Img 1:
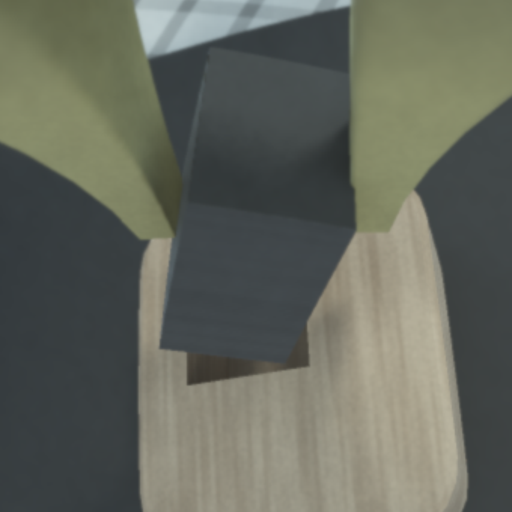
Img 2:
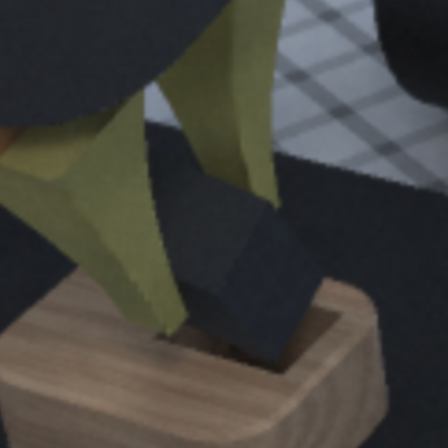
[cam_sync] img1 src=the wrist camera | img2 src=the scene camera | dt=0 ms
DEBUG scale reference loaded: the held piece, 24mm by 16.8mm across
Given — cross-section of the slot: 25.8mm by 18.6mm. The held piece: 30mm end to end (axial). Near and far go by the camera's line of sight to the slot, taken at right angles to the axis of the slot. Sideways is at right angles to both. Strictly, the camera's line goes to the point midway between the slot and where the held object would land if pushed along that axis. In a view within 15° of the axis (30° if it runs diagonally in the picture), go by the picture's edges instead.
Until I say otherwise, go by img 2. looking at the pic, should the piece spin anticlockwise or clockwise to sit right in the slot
anticlockwise

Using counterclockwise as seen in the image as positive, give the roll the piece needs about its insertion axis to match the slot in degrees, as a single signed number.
4

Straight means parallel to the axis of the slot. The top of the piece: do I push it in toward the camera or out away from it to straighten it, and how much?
Out away from the camera, 30 degrees

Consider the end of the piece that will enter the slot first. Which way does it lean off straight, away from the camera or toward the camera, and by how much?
Away from the camera, 30°

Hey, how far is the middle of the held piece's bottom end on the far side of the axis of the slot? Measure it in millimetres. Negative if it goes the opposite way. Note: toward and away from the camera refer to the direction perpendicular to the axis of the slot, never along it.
0.4

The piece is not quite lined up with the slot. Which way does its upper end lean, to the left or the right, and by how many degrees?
To the left, 14°

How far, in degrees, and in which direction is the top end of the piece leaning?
14° to the left
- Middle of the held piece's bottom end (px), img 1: [227, 280]
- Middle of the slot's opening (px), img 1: [243, 292]
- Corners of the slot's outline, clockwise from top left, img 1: [186, 229], [299, 205], [309, 366], [187, 385]
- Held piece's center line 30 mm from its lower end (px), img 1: [277, 130]
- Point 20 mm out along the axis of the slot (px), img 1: [186, 232]
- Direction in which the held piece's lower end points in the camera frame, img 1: [-0.31, 0.39, 0.87]
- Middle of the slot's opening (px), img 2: [248, 325]
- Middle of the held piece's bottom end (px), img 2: [240, 293]
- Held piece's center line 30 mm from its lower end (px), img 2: [178, 219]
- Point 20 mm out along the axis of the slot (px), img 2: [231, 225]
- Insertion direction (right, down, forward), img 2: [0.04, 0.79, 0.61]
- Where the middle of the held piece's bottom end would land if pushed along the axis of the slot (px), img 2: [245, 324]
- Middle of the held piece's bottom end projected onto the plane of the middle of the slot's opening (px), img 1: [243, 297]
